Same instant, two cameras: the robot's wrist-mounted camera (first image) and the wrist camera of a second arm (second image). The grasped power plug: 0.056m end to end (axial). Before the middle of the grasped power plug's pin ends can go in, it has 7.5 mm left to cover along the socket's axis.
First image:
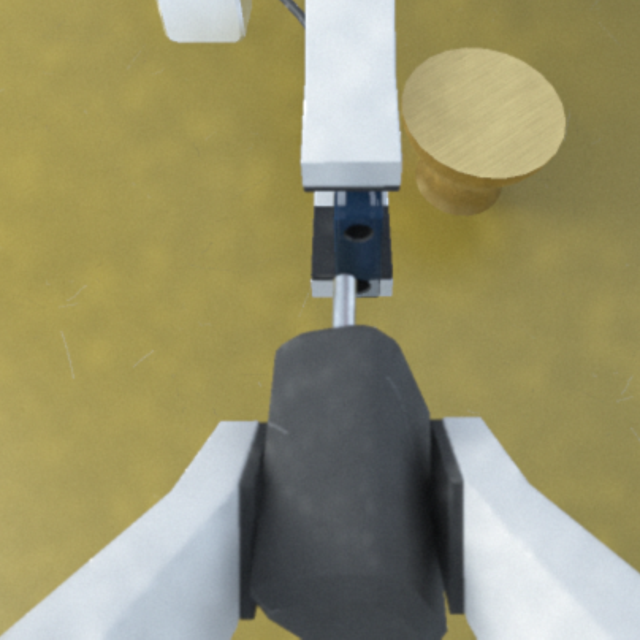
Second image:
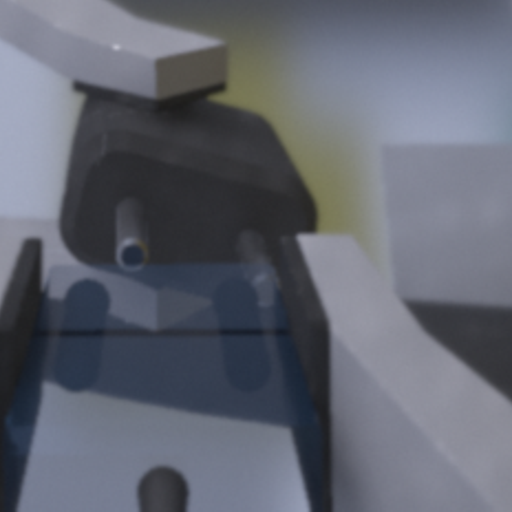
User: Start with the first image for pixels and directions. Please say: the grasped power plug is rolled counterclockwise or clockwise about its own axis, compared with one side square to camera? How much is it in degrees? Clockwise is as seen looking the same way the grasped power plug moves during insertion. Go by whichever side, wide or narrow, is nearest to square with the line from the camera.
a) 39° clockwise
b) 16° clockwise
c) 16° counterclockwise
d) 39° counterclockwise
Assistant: c

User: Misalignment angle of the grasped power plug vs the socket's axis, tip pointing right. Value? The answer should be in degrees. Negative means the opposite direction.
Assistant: 1

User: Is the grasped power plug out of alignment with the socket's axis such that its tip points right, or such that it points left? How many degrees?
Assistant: right, 1°

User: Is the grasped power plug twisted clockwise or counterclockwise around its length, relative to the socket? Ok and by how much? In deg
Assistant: counterclockwise, 16°

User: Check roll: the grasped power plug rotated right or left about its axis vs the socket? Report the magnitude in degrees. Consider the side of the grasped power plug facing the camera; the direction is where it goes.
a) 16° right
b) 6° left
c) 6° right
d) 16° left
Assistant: d

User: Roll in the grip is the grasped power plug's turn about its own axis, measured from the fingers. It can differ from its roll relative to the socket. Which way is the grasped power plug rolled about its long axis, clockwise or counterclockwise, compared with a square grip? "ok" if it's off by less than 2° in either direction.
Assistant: counterclockwise

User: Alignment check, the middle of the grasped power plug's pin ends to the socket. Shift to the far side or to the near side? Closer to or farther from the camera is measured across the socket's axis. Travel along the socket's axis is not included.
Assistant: near side

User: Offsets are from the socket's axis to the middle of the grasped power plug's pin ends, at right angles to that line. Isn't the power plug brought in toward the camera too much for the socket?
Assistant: No

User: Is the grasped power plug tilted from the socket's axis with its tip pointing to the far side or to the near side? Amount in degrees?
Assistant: far side, 2°

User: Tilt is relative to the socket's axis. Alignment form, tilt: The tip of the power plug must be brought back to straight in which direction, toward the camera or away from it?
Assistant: The tip must be brought back 2° toward the camera.

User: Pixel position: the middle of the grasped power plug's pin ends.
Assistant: (357, 306)

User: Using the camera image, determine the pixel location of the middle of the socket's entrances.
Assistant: (358, 261)

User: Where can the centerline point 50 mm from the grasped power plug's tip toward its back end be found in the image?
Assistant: (356, 589)

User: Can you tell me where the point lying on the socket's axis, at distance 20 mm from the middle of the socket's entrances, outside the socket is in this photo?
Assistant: (359, 349)

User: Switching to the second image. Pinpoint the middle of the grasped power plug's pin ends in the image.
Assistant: (199, 274)

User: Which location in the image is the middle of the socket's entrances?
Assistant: (161, 301)

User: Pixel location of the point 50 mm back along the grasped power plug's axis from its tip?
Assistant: (176, 153)

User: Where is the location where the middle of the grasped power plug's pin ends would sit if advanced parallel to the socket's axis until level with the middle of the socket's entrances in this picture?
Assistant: (202, 299)

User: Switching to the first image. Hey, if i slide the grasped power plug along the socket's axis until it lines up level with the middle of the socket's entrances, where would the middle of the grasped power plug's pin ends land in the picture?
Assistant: (357, 275)
